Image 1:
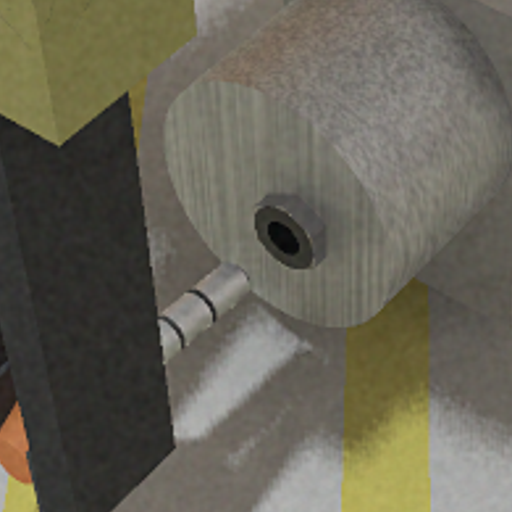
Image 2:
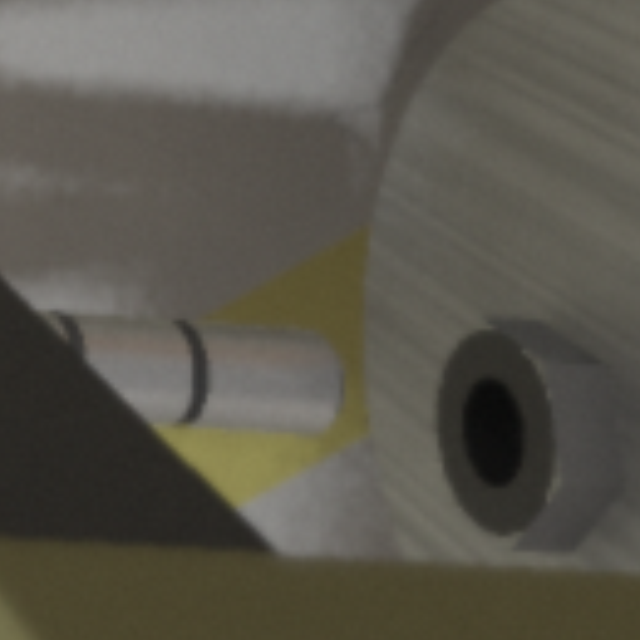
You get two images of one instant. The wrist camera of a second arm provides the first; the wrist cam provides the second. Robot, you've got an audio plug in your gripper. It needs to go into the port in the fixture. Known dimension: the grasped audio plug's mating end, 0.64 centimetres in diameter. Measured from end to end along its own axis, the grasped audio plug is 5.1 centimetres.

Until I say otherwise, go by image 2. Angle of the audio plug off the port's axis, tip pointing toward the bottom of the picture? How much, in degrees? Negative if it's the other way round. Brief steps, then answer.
Tip at [324, 383]
10 mm back along its center line: [165, 372]
If it were straight, that would be at [162, 374]
The difference has a component of 2.7 px toward the top of the picture
At about 16.77 px/mm, that's 2.7 / 16.77 = 0.2 mm
Its rear end leans asin(0.2 / 10) = 1° that way, so its tip points toward the bottom of the picture
Answer: +1
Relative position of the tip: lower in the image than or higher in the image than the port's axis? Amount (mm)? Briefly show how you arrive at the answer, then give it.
Tip at [324, 383], port at [493, 432]
Gap along the axis ≈ 9.6 mm
Pushed straight in, it lands at [480, 391]
Its miss has a component of 40.0 px toward the top of the picture
Scale that way ≈ 16.88 px/mm
Offset = 40.0 / 16.88 = 2.4 mm
Answer: 2.4 mm higher
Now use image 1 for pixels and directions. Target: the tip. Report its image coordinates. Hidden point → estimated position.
[238, 275]
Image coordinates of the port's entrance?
[283, 238]
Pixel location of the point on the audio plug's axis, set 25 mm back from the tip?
[133, 362]
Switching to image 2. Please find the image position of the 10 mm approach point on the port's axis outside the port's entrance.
[329, 423]
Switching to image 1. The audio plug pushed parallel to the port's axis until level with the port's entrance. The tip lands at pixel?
[275, 242]
